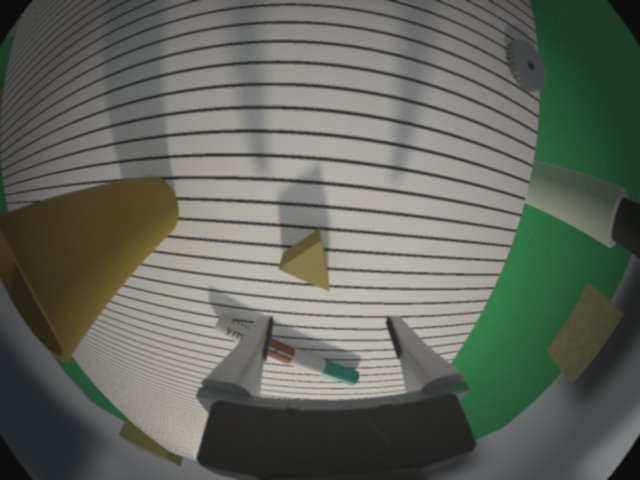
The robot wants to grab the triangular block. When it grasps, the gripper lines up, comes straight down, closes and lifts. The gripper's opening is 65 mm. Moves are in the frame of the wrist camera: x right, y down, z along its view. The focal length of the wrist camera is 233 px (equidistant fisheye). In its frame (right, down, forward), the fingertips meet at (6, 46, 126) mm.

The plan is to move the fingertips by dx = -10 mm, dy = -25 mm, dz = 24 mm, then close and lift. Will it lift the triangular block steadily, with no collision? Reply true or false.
true

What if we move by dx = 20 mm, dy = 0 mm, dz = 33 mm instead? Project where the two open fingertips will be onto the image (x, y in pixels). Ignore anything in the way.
(311, 304) and (400, 302)
